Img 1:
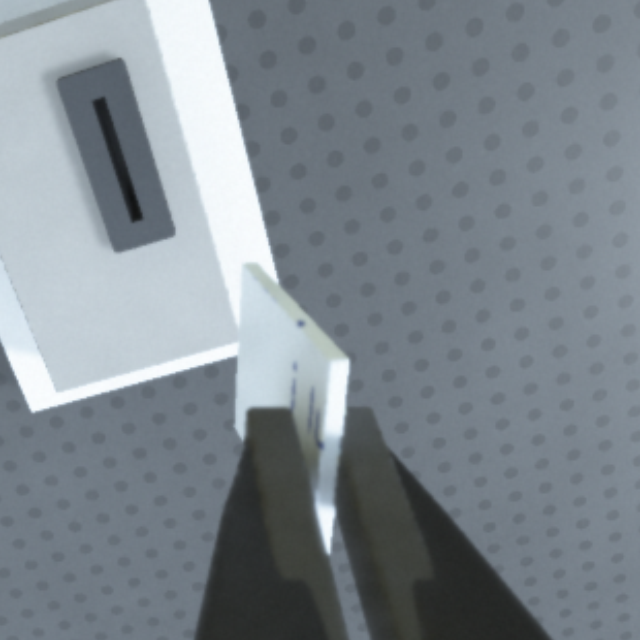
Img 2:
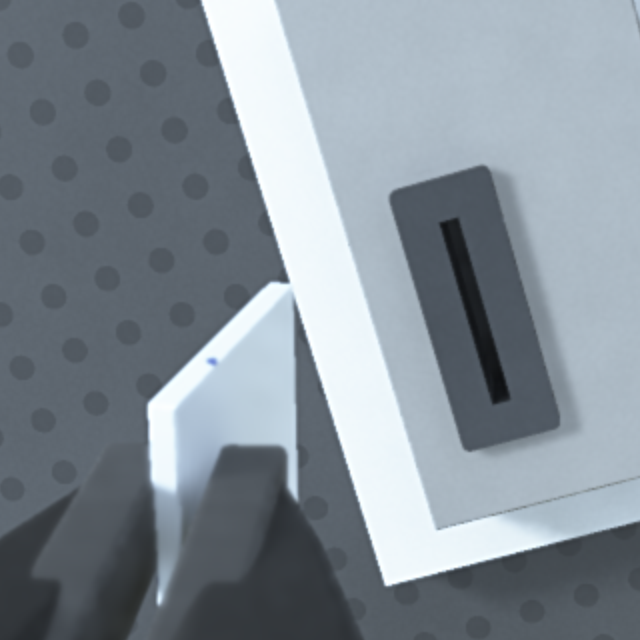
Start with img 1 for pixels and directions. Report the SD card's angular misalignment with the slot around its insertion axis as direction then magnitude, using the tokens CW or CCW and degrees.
CW 17

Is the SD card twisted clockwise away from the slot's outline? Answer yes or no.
Yes

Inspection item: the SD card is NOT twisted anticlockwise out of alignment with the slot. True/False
True

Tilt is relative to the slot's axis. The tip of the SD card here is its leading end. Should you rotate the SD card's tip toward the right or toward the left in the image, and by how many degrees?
Toward the right, 10°

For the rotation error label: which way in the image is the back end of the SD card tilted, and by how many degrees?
Right, 10°

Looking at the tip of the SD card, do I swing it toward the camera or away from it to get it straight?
Toward

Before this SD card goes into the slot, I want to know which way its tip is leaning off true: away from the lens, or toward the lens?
Away from the lens

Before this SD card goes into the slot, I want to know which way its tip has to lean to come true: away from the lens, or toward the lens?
Toward the lens

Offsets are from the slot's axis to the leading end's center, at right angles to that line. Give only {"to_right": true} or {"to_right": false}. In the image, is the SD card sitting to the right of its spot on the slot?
{"to_right": true}

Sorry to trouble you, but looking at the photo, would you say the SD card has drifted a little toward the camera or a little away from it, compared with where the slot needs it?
away

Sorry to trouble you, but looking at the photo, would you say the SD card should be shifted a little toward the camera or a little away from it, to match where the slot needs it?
toward

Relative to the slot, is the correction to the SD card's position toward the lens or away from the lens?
Toward the lens
